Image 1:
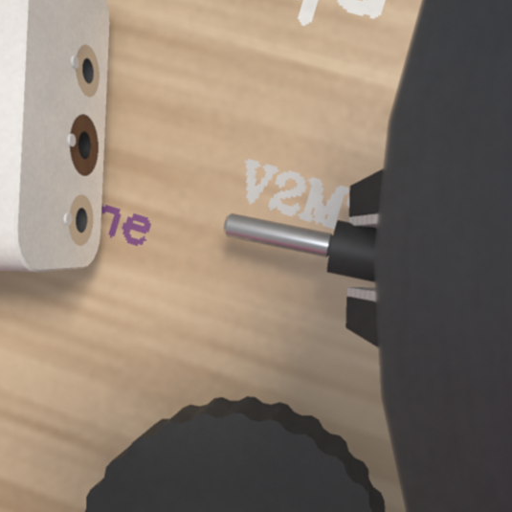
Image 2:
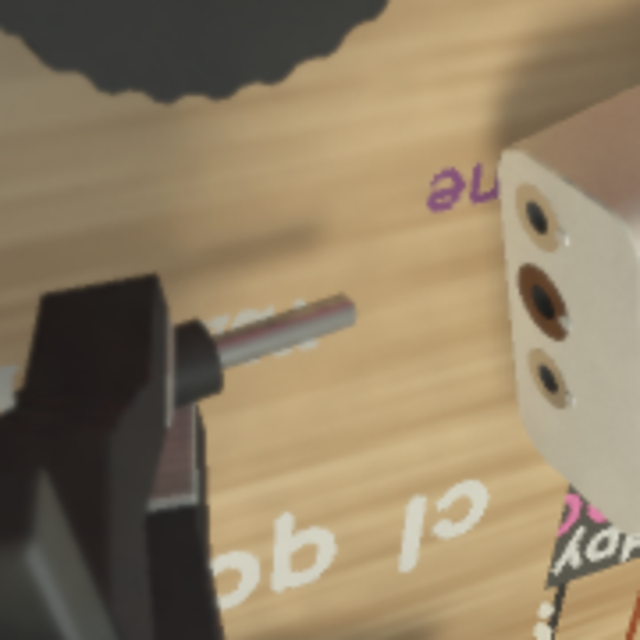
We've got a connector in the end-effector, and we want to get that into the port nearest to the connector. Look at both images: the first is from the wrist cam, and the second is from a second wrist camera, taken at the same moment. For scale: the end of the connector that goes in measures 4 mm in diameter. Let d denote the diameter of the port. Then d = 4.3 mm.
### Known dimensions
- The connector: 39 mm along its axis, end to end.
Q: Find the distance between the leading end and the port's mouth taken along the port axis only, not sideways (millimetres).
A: 25.2
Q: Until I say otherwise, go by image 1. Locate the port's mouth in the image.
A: (81, 220)
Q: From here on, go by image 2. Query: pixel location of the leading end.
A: (350, 308)
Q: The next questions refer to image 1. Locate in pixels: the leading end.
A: (226, 224)
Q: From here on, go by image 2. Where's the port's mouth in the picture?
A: (537, 217)
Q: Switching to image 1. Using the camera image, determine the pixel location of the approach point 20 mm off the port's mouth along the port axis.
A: (195, 223)
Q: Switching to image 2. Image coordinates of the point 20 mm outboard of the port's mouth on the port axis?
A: (390, 289)
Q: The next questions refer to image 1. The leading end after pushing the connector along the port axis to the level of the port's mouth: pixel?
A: (81, 220)
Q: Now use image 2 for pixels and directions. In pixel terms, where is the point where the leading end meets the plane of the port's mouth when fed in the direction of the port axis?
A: (537, 217)
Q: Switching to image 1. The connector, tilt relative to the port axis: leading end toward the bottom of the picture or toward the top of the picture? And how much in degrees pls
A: 10 degrees up
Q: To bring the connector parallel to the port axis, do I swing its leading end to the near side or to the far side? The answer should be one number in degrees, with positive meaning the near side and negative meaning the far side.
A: 1
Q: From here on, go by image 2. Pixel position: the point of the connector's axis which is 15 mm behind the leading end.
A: (231, 348)
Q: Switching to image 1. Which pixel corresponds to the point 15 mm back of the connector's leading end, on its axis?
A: (314, 242)
